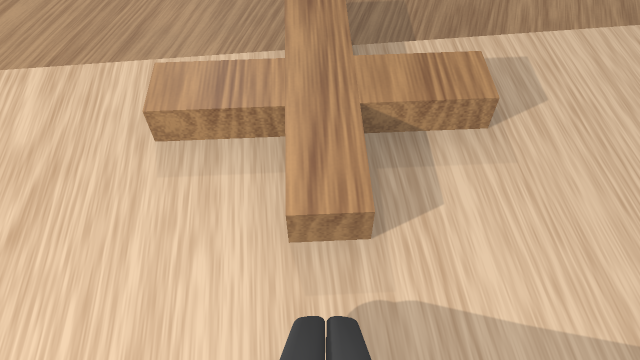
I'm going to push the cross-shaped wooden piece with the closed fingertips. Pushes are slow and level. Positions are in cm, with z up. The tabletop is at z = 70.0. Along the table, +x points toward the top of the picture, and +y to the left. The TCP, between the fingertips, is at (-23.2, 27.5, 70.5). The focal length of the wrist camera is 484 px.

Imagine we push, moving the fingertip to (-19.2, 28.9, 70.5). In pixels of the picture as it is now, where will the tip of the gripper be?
(265, 165)

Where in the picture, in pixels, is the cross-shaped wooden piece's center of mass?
(320, 95)

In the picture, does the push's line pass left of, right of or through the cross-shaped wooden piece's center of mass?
Left of it

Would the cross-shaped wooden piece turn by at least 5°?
Yes.
